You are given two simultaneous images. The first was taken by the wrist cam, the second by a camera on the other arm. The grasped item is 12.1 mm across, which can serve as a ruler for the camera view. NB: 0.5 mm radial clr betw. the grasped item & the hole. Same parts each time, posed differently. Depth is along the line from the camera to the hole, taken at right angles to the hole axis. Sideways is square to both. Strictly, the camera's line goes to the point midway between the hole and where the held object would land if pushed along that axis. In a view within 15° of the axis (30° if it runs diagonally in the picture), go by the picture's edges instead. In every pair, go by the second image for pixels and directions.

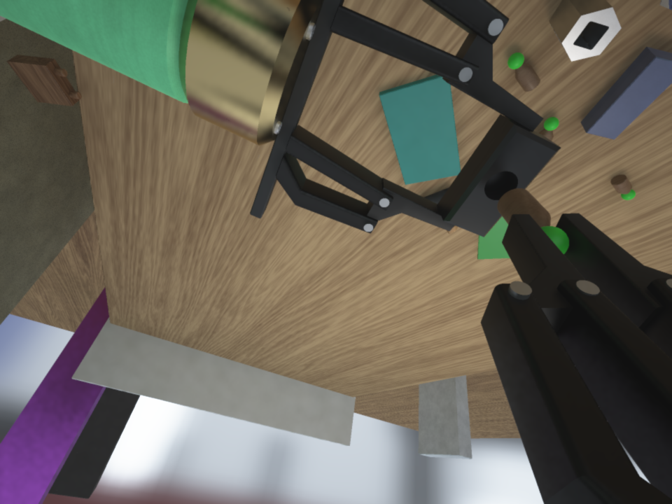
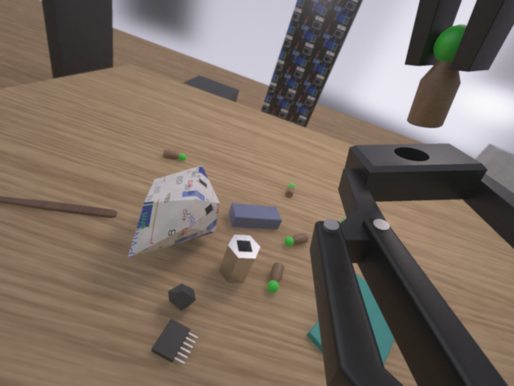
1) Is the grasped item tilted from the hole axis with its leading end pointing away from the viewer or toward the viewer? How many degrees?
2° toward
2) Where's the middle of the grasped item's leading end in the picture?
x=423, y=123
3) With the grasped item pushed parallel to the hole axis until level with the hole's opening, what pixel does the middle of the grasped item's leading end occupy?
x=411, y=153
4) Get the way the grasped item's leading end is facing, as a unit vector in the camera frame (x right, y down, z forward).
[-0.01, 0.84, 0.55]

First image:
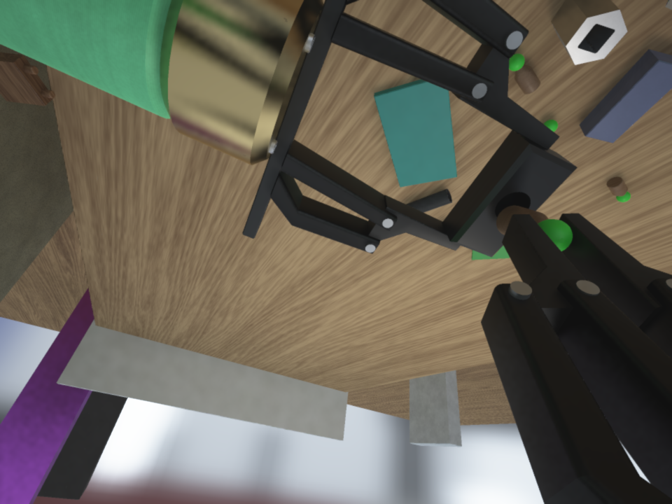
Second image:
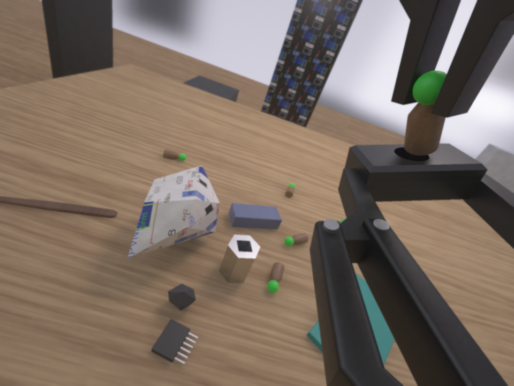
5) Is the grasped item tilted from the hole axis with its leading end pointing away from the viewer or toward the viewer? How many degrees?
21° away
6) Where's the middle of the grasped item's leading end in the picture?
x=420, y=146
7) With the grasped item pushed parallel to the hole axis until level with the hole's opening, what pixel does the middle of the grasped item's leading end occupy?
x=418, y=151
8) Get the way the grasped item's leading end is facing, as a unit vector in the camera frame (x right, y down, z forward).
[0.33, 0.63, 0.70]

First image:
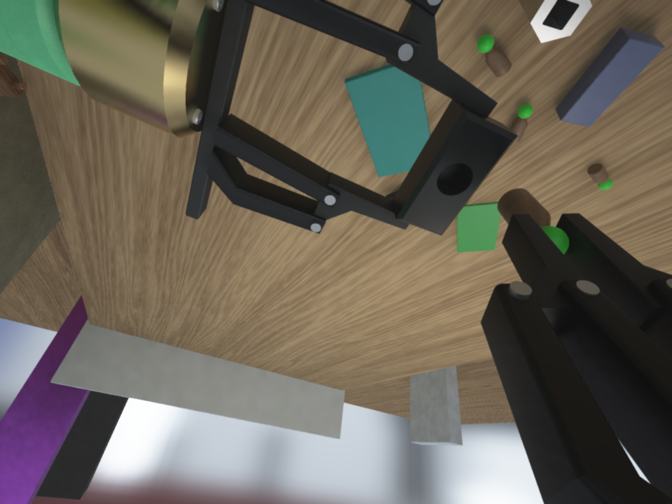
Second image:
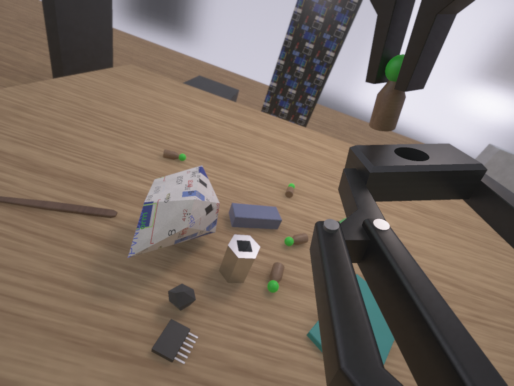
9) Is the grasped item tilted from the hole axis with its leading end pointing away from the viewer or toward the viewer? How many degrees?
0°
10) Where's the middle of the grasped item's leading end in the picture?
x=381, y=127
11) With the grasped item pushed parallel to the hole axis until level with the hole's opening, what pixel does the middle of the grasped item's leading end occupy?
x=380, y=131
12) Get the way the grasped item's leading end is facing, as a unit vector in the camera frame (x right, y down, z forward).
[0.00, 0.81, 0.58]

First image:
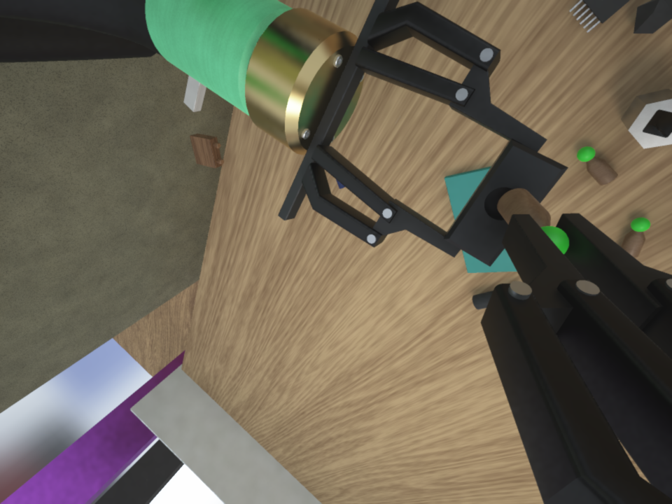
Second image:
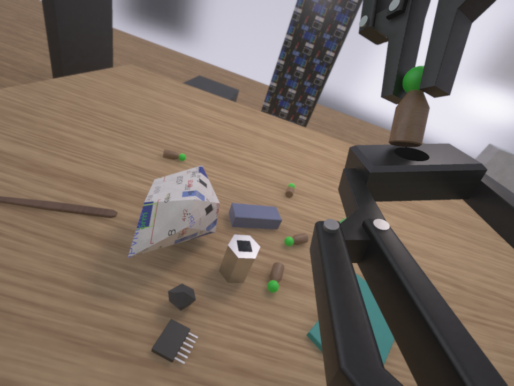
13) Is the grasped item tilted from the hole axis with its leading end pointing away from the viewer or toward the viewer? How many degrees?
31° toward
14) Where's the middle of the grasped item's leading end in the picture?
x=404, y=144
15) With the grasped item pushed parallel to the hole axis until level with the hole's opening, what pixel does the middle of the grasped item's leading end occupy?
x=401, y=151
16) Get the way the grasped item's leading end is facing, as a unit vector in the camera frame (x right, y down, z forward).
[-0.16, 0.98, 0.08]

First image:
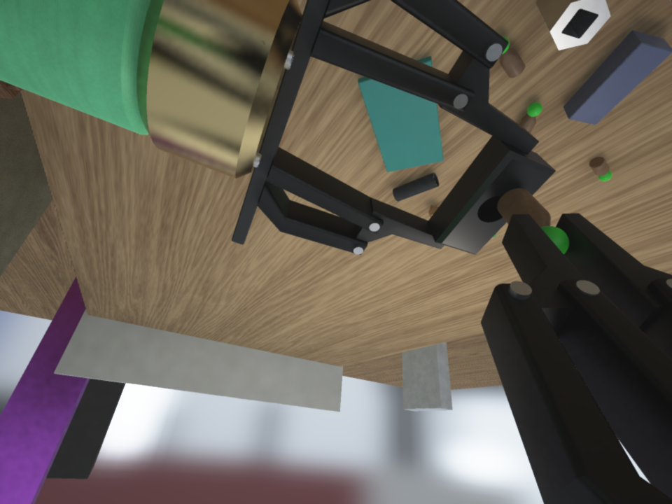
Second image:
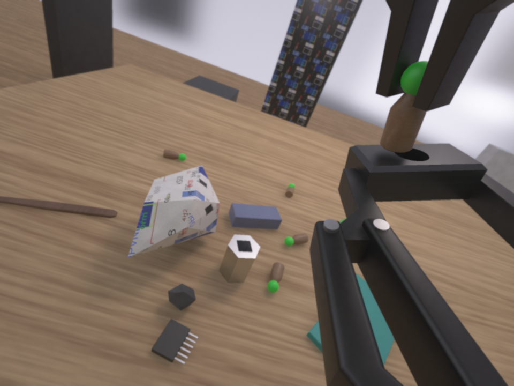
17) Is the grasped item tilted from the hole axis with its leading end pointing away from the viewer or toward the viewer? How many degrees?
5° away
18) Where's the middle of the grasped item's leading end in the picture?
x=395, y=145
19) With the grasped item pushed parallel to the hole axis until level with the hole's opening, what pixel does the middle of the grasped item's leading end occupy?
x=393, y=152
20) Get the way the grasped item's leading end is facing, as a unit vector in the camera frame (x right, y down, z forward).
[0.05, 0.77, 0.64]

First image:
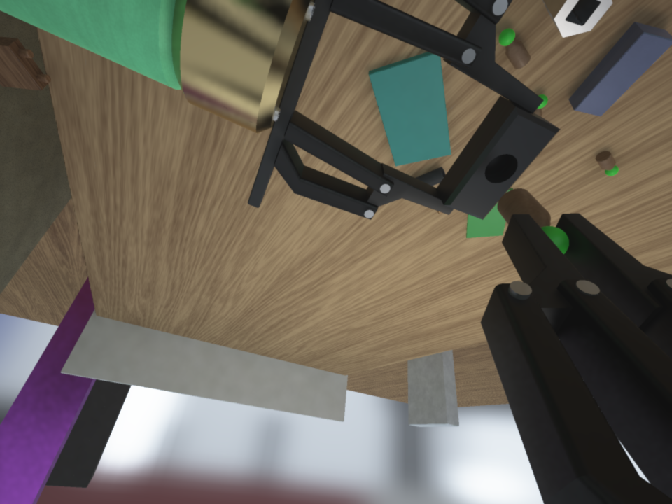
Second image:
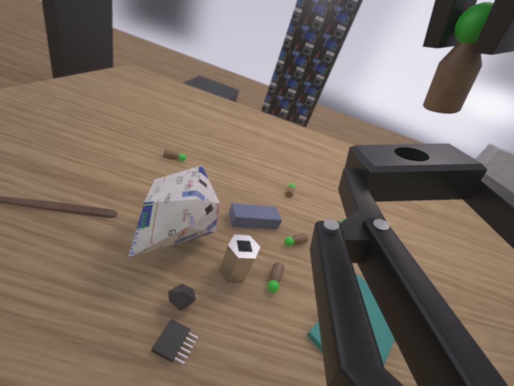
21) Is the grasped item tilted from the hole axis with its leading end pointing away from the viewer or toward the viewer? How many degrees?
2° away
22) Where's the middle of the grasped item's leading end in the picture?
x=440, y=108
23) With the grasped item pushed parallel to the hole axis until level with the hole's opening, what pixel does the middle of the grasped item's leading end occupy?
x=421, y=153
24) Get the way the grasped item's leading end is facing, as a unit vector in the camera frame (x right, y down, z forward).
[0.02, 0.79, 0.61]
